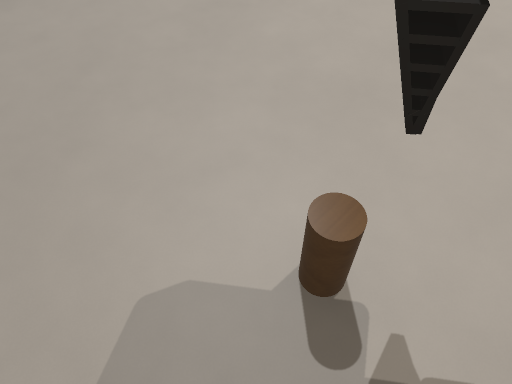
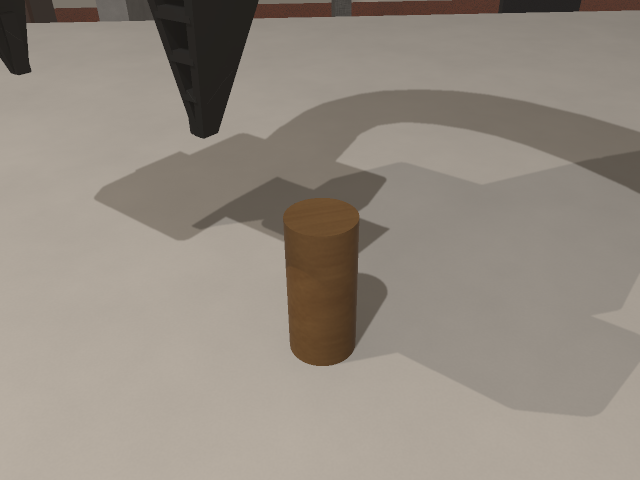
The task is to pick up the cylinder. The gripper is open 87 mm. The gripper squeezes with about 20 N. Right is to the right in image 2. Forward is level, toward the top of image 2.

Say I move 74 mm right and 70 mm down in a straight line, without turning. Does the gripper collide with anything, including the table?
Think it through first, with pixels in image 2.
Path of the gripper's tip: [99, 98] to [344, 282]
Height above the table: 76 mm to 6 mm
After 40 mm, a finger hits the cylinder at [316, 217].
Answer: Yes
